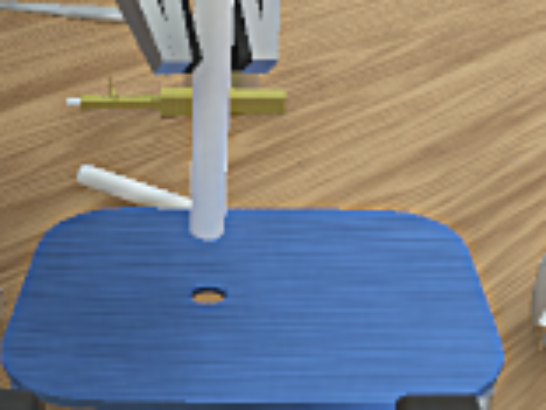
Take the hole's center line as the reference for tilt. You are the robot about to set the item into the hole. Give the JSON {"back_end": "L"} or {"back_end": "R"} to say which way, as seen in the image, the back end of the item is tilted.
{"back_end": "R"}
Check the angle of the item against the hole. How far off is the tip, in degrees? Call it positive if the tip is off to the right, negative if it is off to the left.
-2°
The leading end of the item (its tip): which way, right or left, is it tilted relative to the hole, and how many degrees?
Left, 2°
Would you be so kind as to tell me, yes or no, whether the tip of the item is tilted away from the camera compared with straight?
Yes
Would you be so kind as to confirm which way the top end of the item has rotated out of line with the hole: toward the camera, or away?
Toward
